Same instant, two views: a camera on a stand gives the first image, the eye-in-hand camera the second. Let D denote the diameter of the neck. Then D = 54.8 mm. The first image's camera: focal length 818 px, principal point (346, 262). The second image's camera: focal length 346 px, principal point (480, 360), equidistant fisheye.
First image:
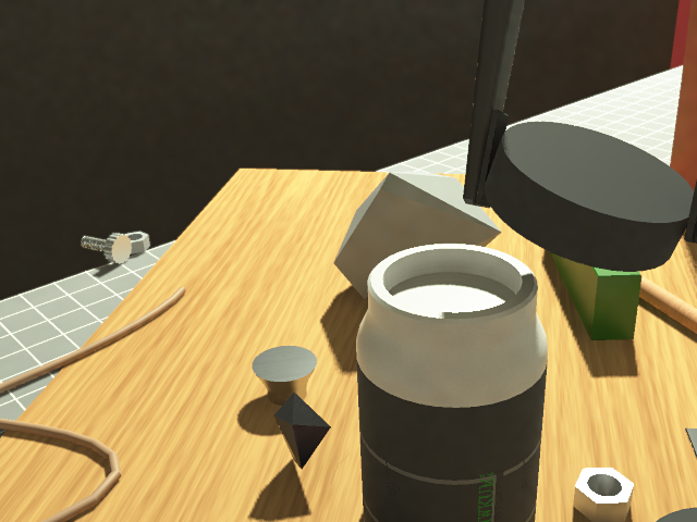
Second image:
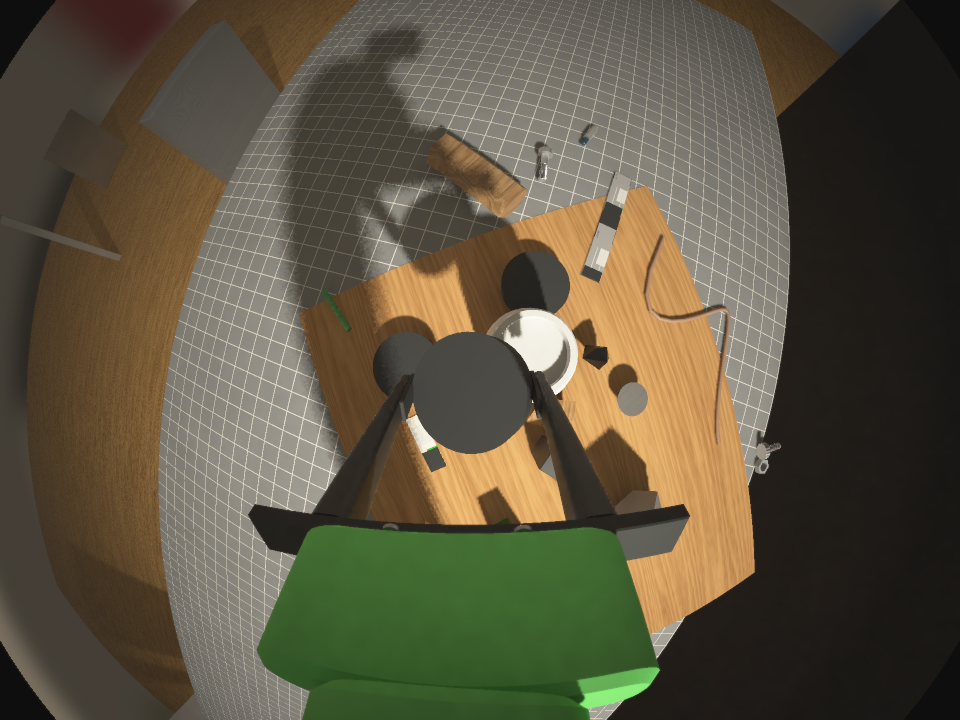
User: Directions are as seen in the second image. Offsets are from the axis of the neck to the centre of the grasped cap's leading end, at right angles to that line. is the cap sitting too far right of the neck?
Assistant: no
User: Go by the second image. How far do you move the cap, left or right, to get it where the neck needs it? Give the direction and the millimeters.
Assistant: 32.9 mm right
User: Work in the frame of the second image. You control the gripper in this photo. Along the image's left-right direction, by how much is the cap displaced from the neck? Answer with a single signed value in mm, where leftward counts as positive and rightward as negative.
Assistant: +32.9 mm
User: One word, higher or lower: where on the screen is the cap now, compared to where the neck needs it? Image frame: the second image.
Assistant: lower
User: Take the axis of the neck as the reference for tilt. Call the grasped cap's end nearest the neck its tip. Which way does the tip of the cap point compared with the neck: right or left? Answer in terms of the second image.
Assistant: Right
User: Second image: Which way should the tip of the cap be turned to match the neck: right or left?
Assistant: Left
